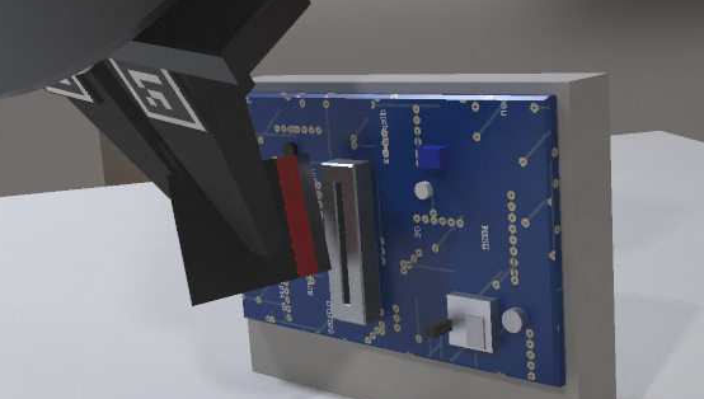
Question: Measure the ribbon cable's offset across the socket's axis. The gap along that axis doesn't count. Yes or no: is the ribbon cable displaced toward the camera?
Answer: No
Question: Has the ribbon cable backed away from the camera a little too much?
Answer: Yes
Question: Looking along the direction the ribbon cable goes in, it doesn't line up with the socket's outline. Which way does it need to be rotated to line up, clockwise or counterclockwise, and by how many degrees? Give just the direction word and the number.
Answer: clockwise 12
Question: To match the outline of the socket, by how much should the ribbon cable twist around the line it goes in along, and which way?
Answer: Clockwise, 12°.
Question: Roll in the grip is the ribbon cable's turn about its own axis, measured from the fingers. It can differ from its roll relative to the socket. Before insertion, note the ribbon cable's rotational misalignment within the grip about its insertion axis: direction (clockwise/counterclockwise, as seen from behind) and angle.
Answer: Counterclockwise, 20°
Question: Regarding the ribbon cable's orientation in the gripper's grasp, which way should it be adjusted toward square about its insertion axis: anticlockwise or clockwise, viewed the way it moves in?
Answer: Clockwise
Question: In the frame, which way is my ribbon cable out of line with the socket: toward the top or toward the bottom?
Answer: top
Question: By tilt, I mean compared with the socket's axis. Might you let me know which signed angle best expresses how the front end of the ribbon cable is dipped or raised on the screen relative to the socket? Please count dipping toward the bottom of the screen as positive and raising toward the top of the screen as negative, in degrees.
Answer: +3°
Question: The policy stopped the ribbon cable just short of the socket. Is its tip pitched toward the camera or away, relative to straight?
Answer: Its tip is pitched away from the camera.
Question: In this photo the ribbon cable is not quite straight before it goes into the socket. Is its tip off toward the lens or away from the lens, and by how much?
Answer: Away from the lens, 3°
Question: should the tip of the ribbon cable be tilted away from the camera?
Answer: no
